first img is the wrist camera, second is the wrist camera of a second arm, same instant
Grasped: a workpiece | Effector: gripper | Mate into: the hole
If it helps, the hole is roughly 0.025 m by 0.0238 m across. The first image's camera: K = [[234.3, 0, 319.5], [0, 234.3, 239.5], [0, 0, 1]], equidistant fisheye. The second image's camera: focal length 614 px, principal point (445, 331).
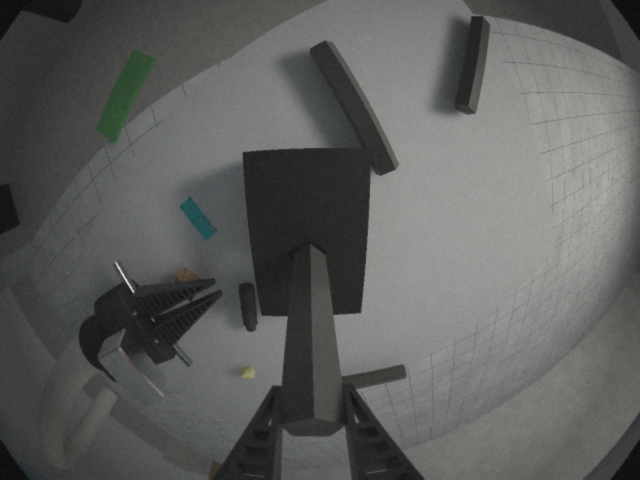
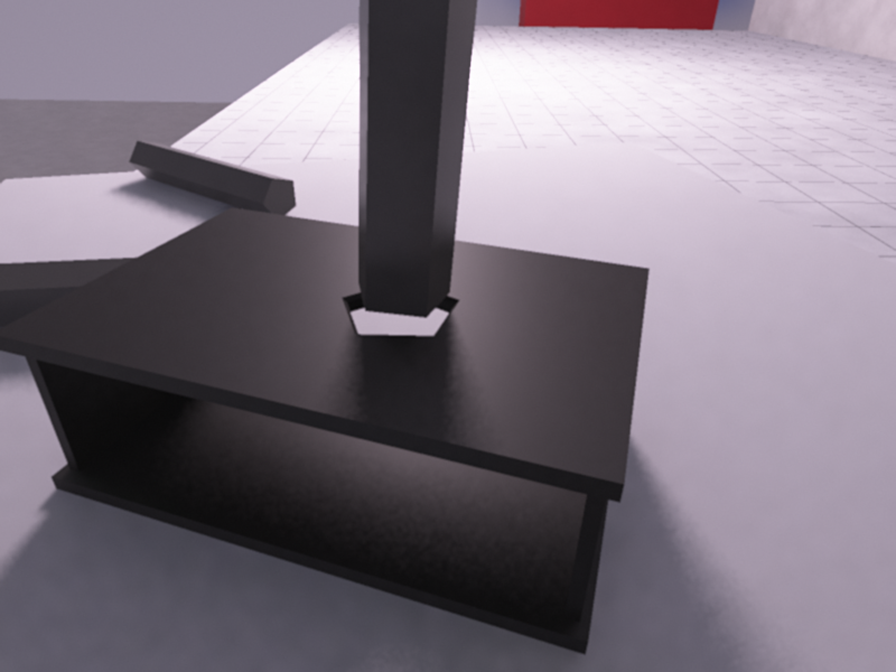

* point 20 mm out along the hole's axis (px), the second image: (397, 223)
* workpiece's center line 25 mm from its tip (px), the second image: (406, 187)
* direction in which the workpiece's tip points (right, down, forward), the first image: [-0.04, -0.42, 0.91]
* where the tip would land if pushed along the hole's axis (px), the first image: (309, 257)

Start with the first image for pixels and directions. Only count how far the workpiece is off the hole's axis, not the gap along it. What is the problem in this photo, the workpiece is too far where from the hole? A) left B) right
B

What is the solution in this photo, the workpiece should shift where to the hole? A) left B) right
A
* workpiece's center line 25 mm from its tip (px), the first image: (309, 279)
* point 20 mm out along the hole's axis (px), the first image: (306, 271)

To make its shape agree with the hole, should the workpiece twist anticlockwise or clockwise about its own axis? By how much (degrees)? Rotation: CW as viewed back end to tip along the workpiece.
anticlockwise, 4°

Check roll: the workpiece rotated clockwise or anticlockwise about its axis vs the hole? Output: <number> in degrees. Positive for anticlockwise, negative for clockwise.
-4
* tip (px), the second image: (401, 294)

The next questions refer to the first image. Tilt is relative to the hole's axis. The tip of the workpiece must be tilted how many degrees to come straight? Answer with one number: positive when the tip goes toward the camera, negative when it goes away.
-4°

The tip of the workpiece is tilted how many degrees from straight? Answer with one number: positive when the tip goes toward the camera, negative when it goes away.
+4°
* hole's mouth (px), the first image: (306, 257)
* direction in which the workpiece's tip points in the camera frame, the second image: [-0.08, 0.84, 0.53]
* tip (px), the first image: (309, 258)
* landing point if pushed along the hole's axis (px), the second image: (402, 304)
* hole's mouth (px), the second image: (399, 308)
